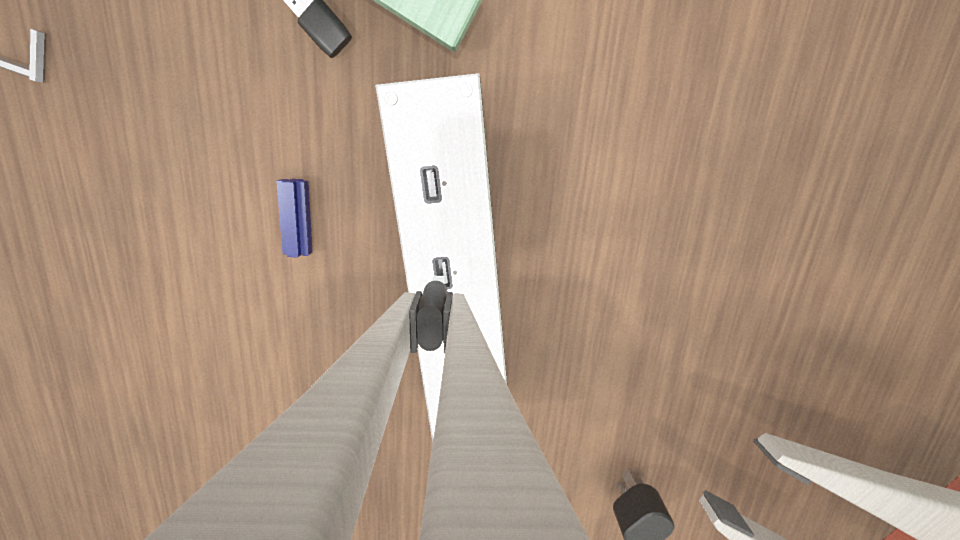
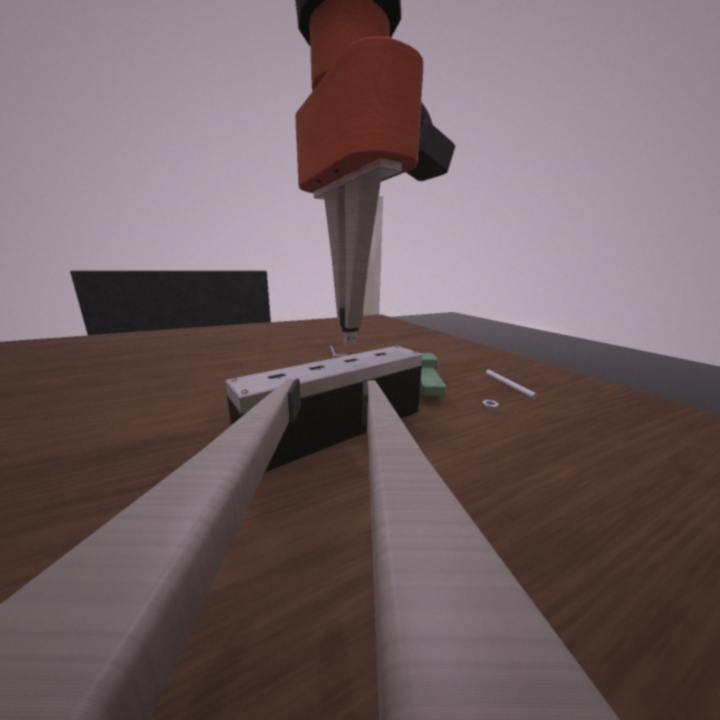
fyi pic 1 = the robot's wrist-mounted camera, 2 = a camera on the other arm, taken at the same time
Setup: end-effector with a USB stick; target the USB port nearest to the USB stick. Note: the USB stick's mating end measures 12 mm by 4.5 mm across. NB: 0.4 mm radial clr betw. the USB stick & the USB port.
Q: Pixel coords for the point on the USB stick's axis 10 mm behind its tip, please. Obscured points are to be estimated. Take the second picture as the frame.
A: (350, 333)
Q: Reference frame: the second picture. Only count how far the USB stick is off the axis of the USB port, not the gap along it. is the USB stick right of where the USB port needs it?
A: no
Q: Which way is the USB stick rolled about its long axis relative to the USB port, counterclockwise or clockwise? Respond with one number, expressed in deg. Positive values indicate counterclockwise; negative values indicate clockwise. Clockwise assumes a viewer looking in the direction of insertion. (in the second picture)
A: -6.8
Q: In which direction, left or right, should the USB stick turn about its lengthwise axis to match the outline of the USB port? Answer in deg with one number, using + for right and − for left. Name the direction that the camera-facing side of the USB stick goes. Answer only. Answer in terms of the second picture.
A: 6.8
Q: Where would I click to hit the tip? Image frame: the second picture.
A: (350, 343)
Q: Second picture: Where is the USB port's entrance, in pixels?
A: (351, 360)
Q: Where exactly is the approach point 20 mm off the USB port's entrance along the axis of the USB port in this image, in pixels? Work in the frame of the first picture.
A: (438, 290)
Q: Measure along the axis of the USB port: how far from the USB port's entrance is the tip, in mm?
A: 17 mm
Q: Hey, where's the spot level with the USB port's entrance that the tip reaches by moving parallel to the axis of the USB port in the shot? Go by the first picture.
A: (442, 275)
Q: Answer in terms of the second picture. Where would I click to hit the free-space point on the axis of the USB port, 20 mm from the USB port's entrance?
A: (351, 340)
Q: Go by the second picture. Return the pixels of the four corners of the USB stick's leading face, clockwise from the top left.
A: (343, 343), (354, 342), (356, 343), (345, 344)
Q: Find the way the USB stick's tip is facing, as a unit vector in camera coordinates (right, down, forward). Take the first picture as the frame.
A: [0.00, -0.30, 0.95]
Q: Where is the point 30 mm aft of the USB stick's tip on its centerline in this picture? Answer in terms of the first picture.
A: (430, 324)
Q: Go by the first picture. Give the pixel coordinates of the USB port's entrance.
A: (442, 273)
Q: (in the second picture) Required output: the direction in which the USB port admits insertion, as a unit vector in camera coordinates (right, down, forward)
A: [-0.01, 0.95, 0.31]
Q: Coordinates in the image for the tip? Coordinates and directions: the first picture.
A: (438, 290)
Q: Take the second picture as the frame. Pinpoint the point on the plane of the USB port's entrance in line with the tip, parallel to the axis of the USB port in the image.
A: (350, 360)
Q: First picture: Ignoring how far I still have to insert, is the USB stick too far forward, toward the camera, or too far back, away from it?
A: It's too far back.
